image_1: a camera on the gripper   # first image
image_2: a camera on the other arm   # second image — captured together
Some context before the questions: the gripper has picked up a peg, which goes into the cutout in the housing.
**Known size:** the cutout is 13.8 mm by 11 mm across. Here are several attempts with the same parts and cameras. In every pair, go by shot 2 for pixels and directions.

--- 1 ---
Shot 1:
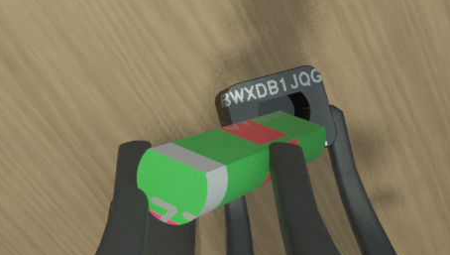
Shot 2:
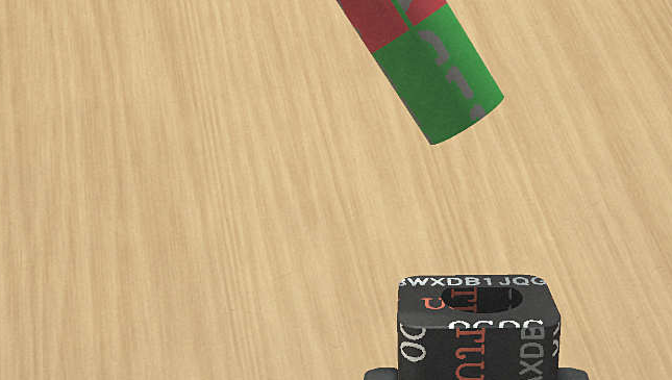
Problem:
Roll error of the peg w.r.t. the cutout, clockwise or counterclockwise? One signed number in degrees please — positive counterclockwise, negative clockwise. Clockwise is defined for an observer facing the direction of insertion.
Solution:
-32.1
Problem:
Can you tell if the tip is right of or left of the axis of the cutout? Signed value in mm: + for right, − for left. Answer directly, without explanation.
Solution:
-3
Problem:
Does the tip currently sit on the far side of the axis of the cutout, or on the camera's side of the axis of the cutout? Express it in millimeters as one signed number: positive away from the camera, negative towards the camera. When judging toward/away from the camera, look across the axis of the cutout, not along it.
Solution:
-5
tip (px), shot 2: (466, 119)
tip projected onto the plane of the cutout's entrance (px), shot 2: (463, 307)

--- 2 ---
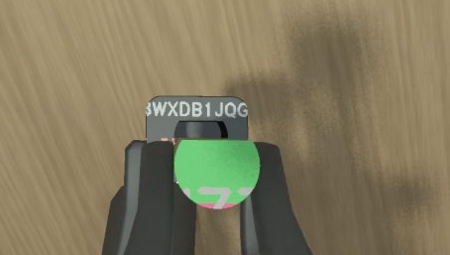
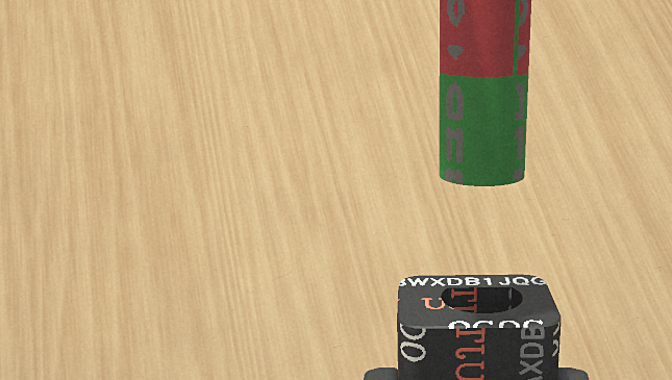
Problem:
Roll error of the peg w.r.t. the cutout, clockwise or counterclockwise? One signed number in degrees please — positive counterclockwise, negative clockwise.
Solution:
0.0
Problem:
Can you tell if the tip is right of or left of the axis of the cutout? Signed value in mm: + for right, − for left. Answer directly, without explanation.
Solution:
0
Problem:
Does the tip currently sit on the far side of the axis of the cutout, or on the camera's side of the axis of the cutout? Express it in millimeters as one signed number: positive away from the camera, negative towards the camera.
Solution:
-4
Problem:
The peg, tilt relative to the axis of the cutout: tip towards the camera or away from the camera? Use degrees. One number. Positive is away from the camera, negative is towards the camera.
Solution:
0.0
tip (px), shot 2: (481, 175)
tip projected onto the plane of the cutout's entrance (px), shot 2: (479, 306)

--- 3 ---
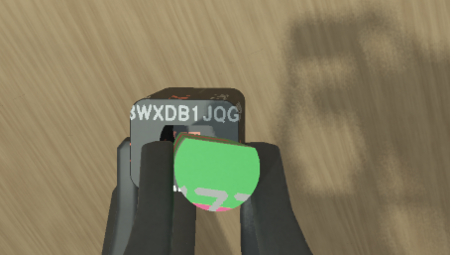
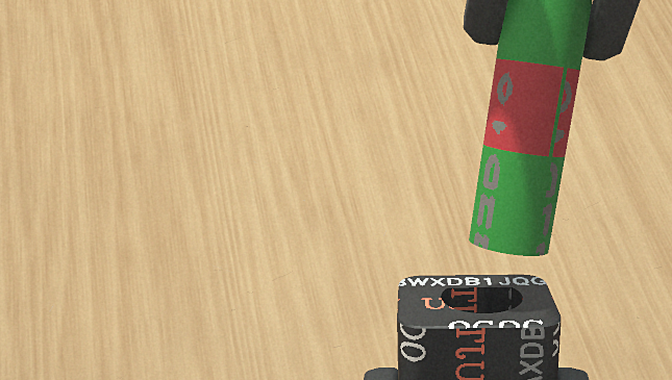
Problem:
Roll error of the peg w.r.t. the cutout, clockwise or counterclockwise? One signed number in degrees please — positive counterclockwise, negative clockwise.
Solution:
-7.3
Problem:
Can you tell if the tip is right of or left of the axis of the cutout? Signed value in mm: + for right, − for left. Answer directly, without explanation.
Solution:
4
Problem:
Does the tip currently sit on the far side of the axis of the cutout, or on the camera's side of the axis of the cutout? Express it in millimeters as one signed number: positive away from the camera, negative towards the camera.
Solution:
0
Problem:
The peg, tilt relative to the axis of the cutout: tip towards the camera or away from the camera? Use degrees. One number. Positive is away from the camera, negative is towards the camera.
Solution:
-7.0
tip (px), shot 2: (508, 245)
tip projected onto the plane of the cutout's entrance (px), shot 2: (506, 298)

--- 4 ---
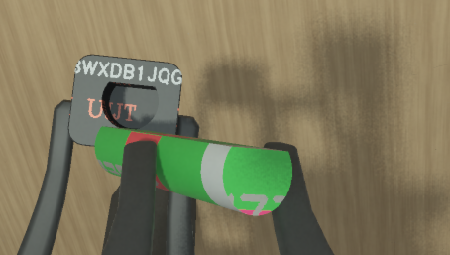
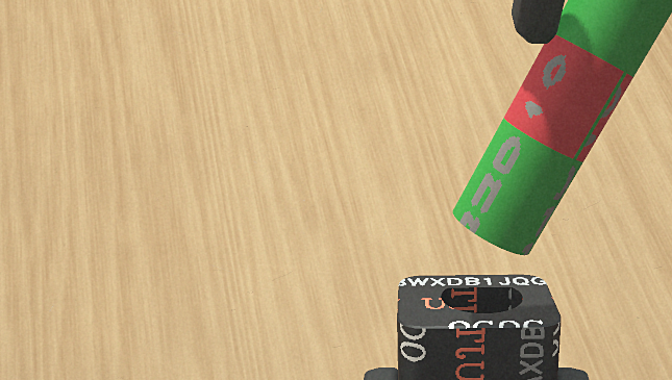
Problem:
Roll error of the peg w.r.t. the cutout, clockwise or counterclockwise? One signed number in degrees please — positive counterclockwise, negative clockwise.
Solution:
0.3
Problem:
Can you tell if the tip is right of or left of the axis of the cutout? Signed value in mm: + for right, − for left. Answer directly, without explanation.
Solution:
1
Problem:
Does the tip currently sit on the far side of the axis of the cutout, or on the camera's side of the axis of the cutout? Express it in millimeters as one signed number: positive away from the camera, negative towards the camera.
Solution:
-10
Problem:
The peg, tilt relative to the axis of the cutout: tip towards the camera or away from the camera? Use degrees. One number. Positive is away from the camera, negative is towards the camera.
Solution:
-2.9
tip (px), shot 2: (491, 231)
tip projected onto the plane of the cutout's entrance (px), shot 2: (488, 321)

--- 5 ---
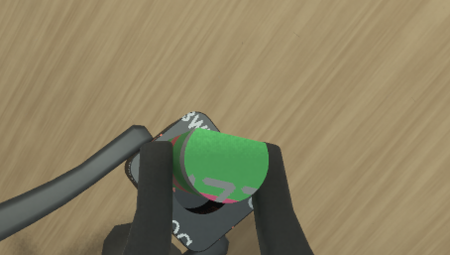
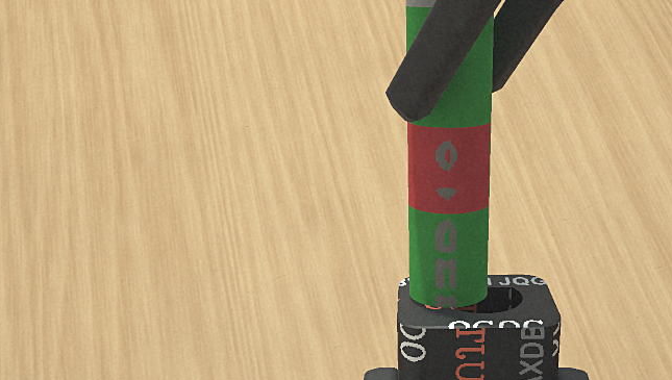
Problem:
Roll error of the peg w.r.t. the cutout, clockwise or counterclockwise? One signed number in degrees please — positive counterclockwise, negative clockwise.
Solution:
39.1
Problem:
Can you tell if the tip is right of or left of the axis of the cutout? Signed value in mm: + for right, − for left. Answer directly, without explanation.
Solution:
-6
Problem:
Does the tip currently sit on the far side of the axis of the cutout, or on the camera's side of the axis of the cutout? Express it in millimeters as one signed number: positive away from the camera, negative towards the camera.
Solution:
0
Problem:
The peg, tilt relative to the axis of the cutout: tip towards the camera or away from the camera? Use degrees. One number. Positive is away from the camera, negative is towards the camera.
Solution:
0.0
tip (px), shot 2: (448, 291)
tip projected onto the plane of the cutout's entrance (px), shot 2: (448, 296)
